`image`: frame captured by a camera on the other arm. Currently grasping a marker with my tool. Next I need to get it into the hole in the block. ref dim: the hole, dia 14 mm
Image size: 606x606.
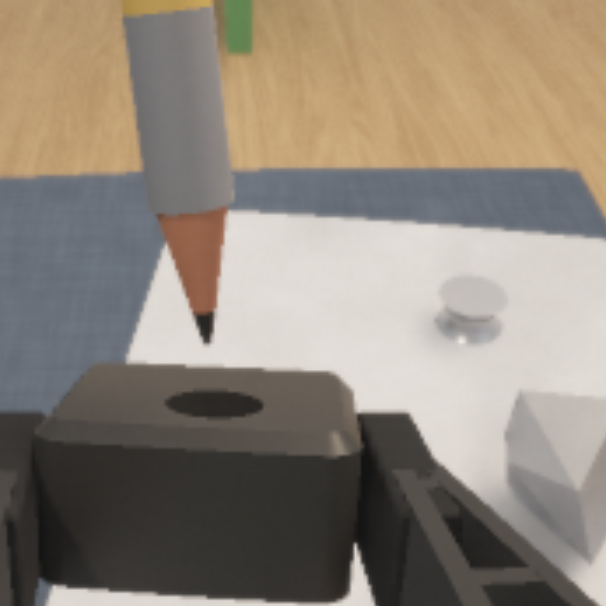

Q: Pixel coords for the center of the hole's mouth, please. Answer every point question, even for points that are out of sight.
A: (214, 403)
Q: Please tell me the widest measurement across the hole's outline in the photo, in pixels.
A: 99
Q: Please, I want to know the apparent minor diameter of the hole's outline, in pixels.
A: 27
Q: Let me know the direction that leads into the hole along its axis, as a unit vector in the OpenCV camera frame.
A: [-0.01, 0.97, 0.24]
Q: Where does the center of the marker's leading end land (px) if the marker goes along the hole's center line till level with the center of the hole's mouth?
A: (206, 406)
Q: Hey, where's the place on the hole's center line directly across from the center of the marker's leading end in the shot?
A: (216, 341)
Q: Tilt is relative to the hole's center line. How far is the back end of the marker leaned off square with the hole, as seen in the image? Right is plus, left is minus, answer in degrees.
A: -7.4°
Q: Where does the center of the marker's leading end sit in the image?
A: (207, 343)
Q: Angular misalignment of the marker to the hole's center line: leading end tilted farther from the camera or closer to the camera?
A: farther
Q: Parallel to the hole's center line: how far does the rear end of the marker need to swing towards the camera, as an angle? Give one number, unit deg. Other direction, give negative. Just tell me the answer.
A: -8.2
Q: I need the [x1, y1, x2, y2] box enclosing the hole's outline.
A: [165, 390, 263, 418]
